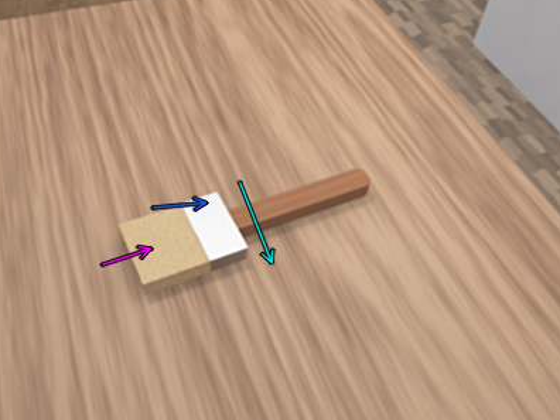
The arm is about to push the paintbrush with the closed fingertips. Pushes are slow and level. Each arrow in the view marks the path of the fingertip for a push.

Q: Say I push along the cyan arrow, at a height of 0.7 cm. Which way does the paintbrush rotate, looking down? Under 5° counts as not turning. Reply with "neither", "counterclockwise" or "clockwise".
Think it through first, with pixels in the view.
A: The push goes from [239, 182] to [271, 262].
In the view, it goes mostly down.
The center of mass is at [229, 226].
The push's line passes right of the center of mass.
Pushing down, right of the center of mass, turns it clockwise.
Answer: clockwise
